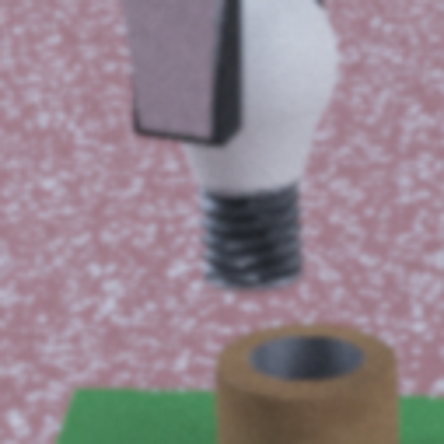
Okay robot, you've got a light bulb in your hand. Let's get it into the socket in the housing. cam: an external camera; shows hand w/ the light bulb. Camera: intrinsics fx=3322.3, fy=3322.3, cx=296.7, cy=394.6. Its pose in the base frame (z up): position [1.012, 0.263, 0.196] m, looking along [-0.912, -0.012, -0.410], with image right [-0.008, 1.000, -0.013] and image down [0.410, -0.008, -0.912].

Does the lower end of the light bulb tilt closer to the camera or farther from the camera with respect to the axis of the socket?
closer
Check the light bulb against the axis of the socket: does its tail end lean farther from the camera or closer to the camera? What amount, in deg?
farther, 5 degrees
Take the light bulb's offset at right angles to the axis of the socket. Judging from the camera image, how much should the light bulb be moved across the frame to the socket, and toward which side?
5.9 mm toward the right
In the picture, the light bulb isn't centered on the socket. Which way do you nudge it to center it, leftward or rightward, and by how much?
Rightward, 5.9 mm
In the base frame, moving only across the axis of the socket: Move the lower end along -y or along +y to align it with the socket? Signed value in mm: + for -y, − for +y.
-5.9
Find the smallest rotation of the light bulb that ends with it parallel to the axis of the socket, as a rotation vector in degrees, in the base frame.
[-2, 5, 0]
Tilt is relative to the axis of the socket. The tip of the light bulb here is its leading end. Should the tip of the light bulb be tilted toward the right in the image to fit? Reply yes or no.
no
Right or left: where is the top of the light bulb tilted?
left
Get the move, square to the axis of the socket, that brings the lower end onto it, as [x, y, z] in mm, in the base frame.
[-0.3, 5.9, 0.0]
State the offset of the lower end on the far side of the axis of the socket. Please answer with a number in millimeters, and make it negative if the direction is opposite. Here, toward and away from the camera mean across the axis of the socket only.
-0.2
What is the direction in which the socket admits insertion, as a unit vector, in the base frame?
[0.00, 0.00, -1.00]
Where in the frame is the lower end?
(253, 278)
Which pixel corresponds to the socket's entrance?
(306, 358)
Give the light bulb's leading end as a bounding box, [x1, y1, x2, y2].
[203, 263, 304, 293]
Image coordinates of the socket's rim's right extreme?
(364, 357)
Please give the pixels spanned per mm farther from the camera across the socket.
3.5
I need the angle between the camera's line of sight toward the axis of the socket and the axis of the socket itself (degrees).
66 degrees
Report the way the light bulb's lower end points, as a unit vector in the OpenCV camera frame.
[0.04, 0.95, 0.32]
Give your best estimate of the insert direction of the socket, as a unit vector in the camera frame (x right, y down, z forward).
[0.01, 0.91, 0.41]
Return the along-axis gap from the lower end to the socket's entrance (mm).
10.1 mm
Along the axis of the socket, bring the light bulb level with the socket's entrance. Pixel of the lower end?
(255, 359)
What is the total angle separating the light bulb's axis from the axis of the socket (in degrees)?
6 degrees
